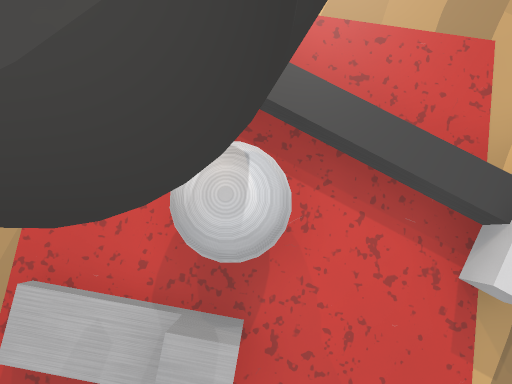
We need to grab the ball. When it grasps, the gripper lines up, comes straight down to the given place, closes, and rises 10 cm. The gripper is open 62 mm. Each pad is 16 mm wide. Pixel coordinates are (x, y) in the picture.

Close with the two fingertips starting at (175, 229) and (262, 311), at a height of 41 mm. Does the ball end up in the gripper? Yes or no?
No
